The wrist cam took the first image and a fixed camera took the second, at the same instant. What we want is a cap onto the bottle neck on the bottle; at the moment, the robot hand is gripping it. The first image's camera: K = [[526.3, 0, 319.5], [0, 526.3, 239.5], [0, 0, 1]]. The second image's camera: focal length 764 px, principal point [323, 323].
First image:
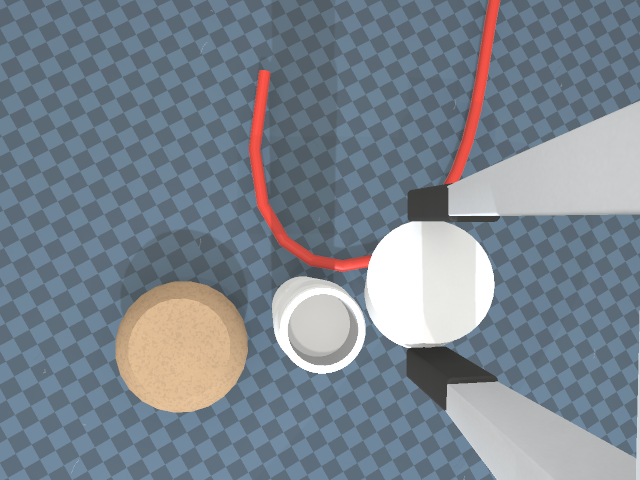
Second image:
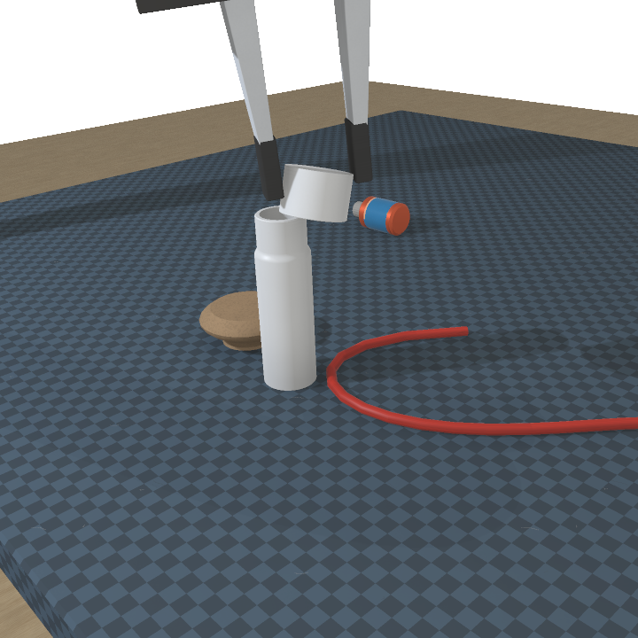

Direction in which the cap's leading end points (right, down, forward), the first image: [0.05, 0.27, 0.96]

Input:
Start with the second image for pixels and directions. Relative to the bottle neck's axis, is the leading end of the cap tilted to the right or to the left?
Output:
Left

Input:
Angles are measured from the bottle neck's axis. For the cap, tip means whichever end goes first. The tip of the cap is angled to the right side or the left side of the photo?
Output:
It is angled to the left side.
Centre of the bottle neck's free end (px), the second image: [280, 213]
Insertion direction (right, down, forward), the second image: [0.03, 0.90, 0.44]
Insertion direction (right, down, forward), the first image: [-0.10, 0.05, 0.99]
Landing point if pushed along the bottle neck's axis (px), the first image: [413, 293]
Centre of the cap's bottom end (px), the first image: [419, 294]
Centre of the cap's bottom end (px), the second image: [312, 215]
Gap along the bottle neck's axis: 6 mm
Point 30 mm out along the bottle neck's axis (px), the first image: [335, 343]
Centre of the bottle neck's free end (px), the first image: [323, 329]
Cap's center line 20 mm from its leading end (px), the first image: [428, 281]

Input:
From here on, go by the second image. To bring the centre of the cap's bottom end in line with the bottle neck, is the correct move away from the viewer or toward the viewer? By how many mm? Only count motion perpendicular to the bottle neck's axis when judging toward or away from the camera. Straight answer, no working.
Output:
Away, 27 mm

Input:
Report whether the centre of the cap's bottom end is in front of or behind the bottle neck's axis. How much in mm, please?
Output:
In front, 27 mm
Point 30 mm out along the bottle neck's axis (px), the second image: [276, 157]
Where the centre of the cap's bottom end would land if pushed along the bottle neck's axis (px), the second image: [313, 228]
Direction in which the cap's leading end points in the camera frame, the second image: [-0.14, 0.96, 0.26]

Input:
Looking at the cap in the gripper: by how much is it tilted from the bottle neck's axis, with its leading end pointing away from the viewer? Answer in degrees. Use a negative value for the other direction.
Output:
-11

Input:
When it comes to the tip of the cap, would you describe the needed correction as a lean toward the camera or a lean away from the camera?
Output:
Away

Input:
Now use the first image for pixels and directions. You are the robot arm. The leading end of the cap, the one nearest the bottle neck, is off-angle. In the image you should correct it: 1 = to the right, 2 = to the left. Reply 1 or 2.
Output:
2

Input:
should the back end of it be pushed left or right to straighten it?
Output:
right
